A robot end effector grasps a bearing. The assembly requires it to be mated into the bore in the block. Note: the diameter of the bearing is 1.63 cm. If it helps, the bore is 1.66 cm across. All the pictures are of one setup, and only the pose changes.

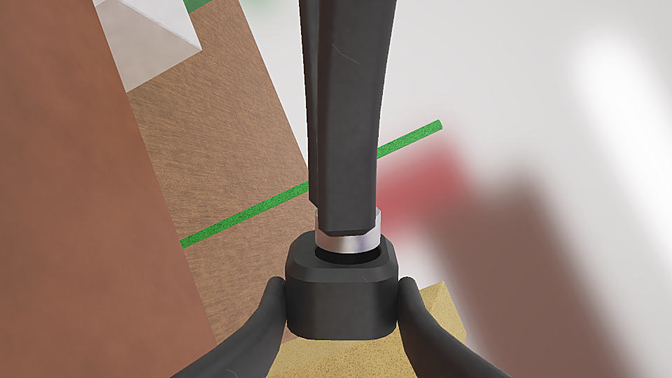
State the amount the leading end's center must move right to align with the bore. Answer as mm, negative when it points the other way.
0.0
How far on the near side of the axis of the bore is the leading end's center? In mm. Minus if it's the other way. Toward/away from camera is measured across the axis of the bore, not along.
0.0
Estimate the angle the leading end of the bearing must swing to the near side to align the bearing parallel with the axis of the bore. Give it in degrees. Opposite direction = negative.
0
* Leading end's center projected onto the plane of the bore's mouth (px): [347, 250]
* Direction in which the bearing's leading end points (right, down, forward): [0.00, 0.96, 0.28]
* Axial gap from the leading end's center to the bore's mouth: 2.7 mm

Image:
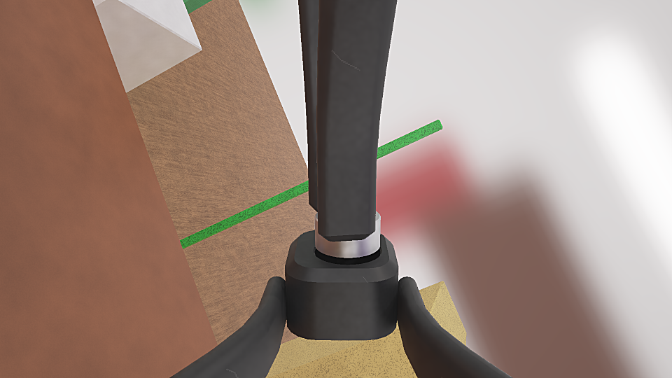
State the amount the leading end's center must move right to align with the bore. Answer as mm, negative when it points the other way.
0.0
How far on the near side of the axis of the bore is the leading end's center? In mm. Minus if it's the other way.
0.1
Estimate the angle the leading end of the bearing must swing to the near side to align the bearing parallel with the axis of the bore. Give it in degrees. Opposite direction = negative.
0
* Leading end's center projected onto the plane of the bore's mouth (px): [347, 250]
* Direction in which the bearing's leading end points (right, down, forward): [0.00, 0.96, 0.28]
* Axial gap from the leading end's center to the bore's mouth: 1.6 mm

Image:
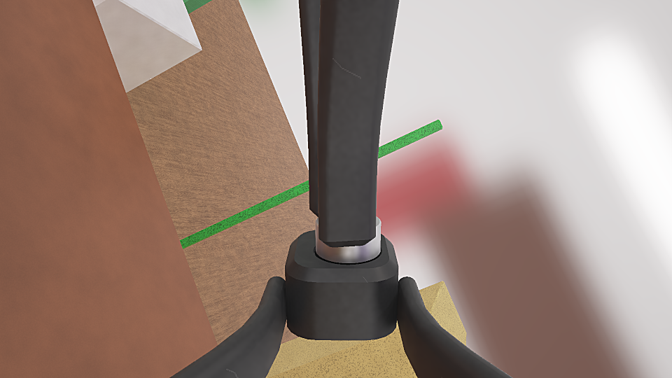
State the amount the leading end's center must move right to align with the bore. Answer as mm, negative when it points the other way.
-0.1
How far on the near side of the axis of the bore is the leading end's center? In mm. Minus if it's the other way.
0.0
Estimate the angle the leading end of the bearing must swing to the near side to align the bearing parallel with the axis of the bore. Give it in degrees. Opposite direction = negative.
0
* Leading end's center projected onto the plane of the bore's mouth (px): [348, 250]
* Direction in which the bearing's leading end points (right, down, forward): [0.00, 0.96, 0.28]
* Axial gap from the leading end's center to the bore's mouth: 0.2 mm

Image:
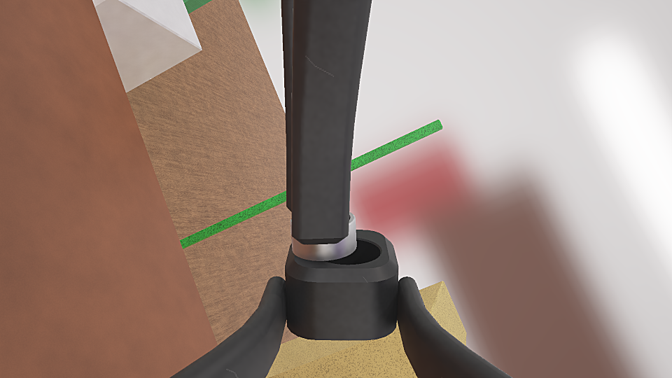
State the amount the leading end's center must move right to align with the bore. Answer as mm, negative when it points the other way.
5.8
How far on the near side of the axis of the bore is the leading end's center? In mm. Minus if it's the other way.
-0.7
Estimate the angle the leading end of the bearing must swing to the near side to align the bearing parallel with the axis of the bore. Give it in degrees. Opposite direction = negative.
1
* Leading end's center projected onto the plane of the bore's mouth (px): [324, 249]
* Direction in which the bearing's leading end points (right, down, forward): [0.05, 0.96, 0.29]
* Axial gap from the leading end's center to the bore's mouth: 0.5 mm

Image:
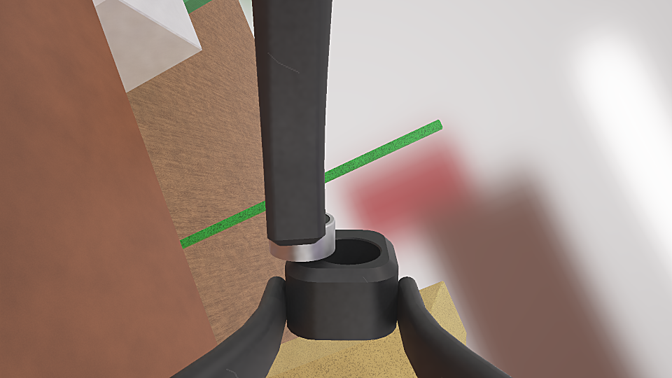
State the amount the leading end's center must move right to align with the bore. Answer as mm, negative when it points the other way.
11.3
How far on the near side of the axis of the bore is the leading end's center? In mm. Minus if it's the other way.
1.6
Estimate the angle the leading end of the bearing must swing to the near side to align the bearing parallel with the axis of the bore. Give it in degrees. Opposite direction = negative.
-1
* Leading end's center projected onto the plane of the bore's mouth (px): [302, 253]
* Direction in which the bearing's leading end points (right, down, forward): [0.00, 0.97, 0.26]
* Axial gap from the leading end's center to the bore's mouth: 1.2 mm

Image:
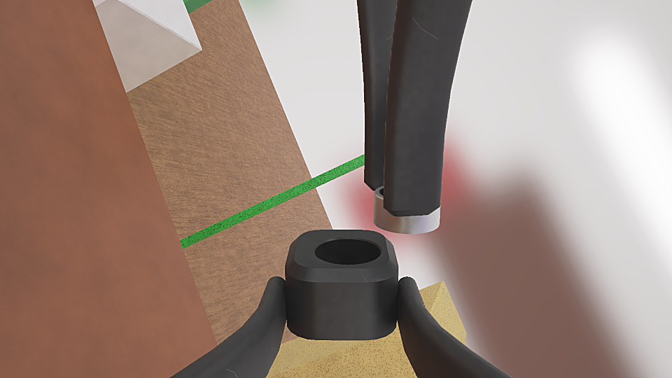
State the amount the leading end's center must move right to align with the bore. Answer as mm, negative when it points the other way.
-14.5
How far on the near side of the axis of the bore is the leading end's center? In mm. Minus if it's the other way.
-1.9
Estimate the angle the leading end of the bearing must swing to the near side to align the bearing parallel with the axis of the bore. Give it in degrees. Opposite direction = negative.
0
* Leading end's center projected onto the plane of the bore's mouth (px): [405, 248]
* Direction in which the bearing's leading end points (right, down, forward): [0.00, 0.96, 0.28]
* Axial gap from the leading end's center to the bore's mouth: 7.2 mm

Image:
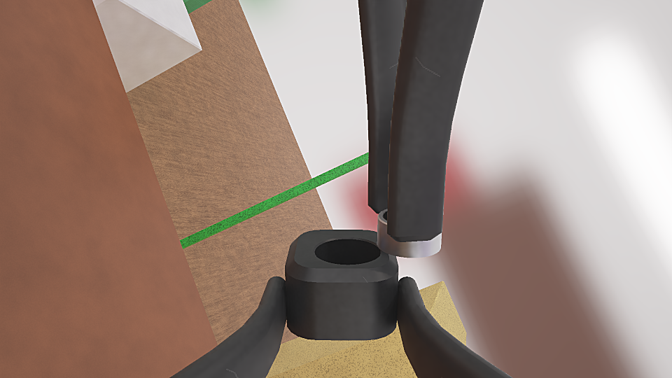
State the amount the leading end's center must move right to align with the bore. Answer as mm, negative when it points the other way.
-15.5
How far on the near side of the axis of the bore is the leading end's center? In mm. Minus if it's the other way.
-4.3
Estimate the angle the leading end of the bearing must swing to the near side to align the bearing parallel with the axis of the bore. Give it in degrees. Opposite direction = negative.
0
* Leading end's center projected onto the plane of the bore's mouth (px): [408, 245]
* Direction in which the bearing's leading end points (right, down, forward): [0.00, 0.96, 0.29]
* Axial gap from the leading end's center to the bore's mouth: 0.2 mm

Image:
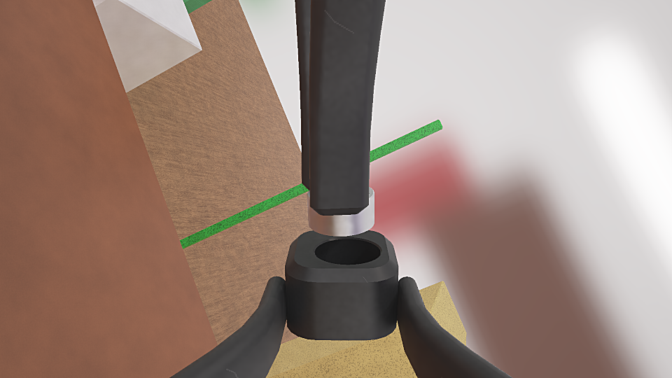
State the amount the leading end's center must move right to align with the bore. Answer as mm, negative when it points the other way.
1.6
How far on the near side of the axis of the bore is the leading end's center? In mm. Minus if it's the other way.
1.0
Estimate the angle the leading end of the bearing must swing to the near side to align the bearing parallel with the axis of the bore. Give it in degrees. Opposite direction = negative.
4
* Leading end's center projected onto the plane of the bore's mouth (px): [341, 251]
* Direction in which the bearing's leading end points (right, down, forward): [0.03, 0.94, 0.35]
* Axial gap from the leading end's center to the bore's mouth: 7.9 mm
